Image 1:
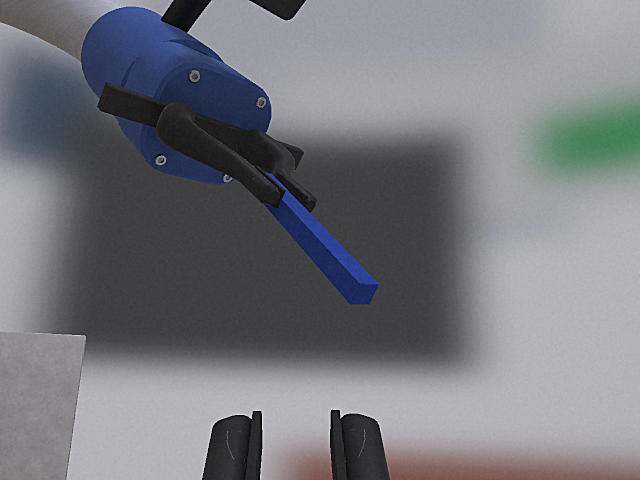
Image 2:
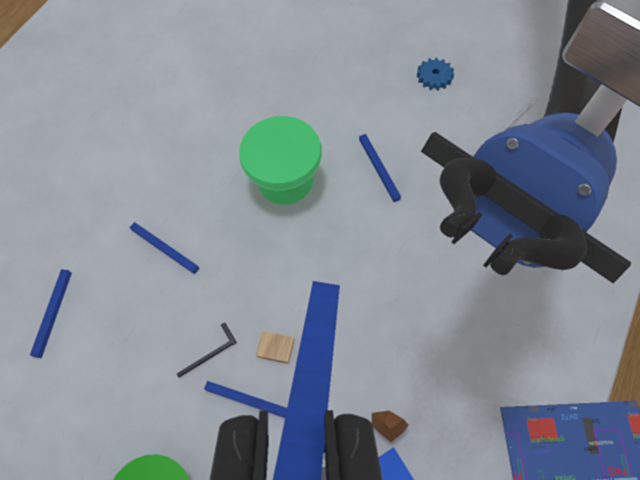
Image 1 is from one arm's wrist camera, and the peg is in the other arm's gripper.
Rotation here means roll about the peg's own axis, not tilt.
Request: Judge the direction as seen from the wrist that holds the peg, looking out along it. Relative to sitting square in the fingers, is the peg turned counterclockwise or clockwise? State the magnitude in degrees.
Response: Clockwise, 7.4°

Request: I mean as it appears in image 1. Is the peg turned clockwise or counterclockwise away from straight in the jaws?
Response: Counterclockwise

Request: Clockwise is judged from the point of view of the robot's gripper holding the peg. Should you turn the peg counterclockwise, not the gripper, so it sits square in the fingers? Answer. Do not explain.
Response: Yes

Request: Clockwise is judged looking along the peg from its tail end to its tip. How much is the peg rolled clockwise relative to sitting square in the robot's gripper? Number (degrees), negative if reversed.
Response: 7.4
